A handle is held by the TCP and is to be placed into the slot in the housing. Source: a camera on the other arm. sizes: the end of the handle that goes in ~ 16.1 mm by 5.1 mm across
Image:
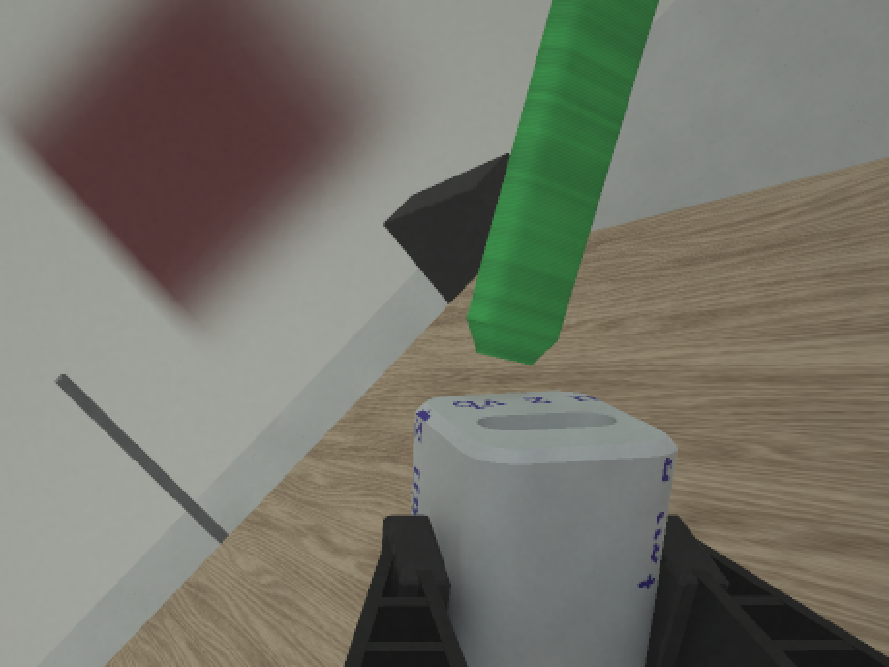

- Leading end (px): (504, 359)
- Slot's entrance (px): (547, 421)
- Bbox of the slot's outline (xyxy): [477, 411, 616, 430]
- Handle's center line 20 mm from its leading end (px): (547, 207)
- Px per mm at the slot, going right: 7.7
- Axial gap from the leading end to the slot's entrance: 7.5 mm
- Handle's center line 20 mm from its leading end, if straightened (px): (516, 203)
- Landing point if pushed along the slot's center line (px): (500, 413)
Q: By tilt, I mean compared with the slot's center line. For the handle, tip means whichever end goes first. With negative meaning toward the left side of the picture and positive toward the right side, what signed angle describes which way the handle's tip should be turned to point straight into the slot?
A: +11.2°
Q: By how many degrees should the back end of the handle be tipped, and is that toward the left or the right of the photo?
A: 11.2°, toward the left.
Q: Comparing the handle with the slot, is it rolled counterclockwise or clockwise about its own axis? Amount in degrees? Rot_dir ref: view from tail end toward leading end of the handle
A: 24.6° counterclockwise
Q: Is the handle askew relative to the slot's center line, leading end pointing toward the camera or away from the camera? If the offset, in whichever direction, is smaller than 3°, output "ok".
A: Toward
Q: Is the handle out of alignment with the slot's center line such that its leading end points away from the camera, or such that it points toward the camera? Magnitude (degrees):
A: 10.4° toward
